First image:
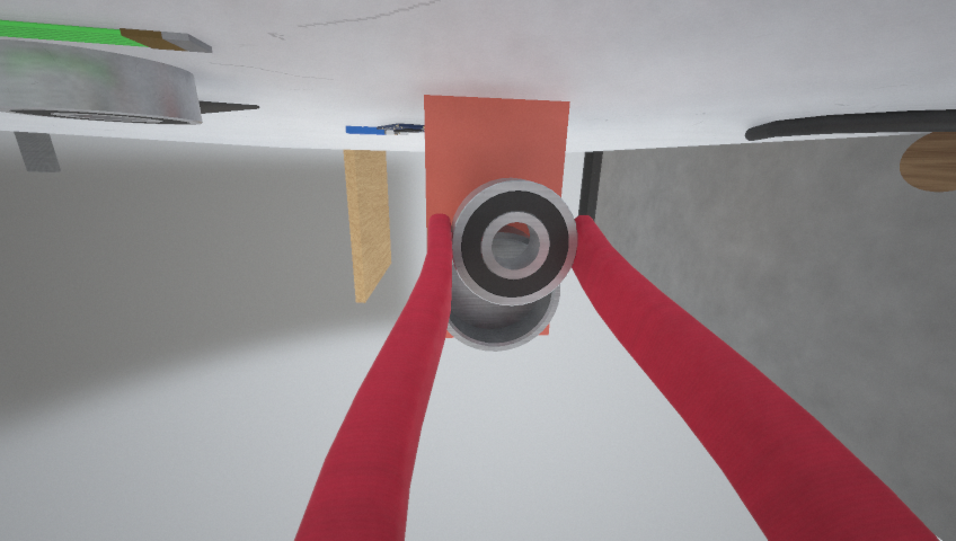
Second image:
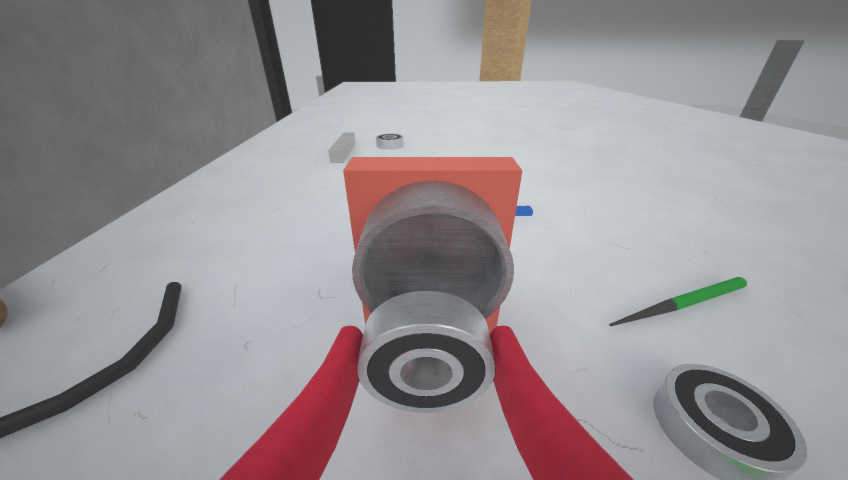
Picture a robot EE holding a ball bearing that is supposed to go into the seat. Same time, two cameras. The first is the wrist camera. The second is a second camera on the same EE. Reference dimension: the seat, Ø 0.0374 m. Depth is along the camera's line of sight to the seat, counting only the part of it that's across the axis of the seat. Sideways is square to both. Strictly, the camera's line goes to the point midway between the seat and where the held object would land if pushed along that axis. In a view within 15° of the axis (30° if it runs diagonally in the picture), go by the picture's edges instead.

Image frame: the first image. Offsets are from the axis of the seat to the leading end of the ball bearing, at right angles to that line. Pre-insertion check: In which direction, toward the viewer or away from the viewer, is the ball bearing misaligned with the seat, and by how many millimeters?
Toward the viewer, 16.3 mm

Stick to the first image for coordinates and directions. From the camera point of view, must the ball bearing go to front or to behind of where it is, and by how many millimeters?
To behind, 16.3 mm

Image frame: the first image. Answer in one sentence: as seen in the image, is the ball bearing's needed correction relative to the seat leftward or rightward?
Its needed correction is leftward.

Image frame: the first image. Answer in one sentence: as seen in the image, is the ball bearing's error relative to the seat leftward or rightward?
Its error is rightward.

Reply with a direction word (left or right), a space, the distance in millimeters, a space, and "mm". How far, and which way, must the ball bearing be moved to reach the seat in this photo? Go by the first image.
left 12.1 mm
